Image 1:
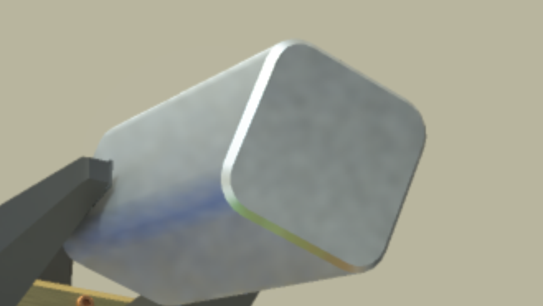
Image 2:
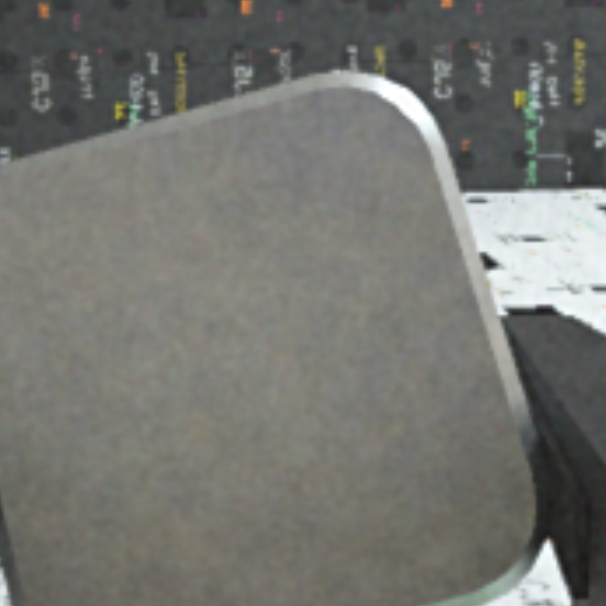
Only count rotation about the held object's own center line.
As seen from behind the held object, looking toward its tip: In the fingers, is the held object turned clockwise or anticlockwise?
Anticlockwise
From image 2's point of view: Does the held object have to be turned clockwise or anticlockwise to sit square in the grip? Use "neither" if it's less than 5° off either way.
Clockwise
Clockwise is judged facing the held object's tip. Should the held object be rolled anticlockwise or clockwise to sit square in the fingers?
Anticlockwise
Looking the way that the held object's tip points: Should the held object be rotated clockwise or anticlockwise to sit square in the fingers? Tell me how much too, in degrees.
Clockwise, 16°
